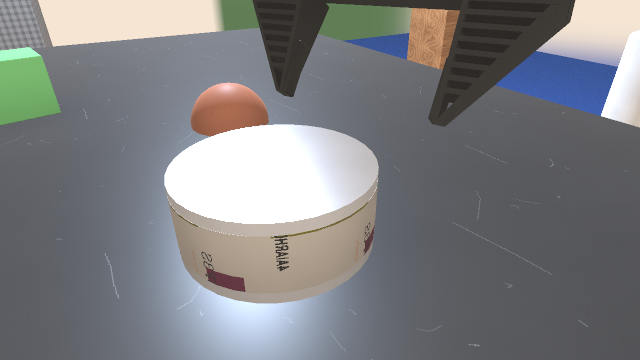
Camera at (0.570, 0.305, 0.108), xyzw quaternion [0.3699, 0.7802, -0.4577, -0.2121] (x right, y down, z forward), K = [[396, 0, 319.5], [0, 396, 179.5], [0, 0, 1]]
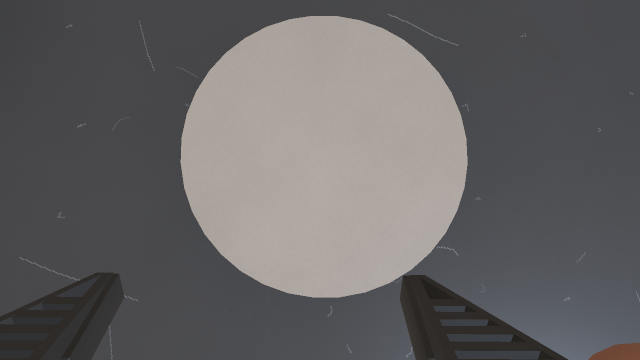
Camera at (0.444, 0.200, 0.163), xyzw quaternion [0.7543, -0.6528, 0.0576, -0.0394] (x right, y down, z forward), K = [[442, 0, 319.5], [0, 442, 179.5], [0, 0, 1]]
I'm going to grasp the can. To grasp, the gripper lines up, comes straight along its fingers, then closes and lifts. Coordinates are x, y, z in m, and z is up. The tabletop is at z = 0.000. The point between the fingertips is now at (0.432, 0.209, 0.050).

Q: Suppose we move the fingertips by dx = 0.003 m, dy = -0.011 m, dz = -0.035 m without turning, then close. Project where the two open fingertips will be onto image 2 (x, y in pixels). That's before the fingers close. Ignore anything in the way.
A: (200, 269) and (411, 271)

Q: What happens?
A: A finger catches its edge, and pushes it aside.
